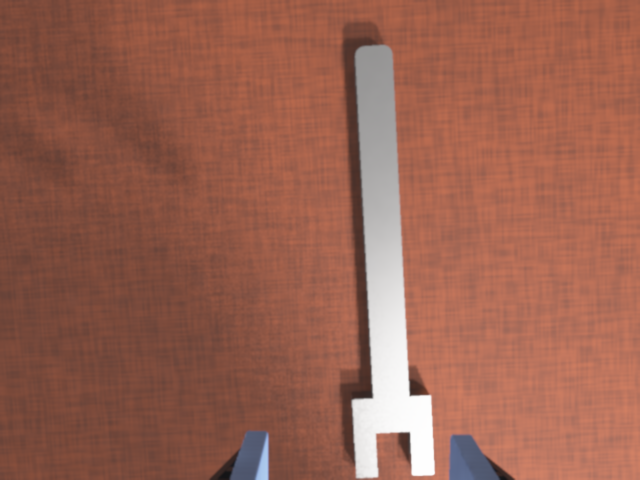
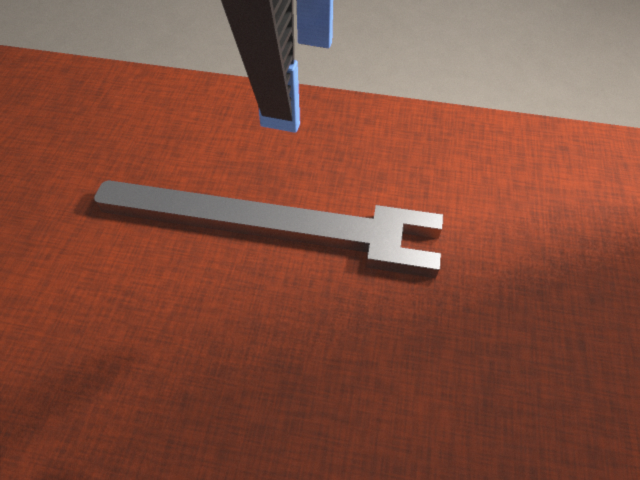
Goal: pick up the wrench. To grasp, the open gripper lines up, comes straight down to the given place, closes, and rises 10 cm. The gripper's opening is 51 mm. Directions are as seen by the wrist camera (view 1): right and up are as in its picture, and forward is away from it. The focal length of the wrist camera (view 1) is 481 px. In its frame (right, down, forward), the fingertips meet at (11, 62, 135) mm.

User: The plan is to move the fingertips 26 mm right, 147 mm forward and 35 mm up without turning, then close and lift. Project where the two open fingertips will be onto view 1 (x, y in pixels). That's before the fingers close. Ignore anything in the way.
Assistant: (339, 284) and (426, 285)

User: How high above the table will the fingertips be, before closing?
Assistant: 4 mm

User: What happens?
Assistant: It's held firmly, and lifts cleanly.

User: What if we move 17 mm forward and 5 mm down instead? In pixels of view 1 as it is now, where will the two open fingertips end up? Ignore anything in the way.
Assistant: (273, 447) and (434, 450)
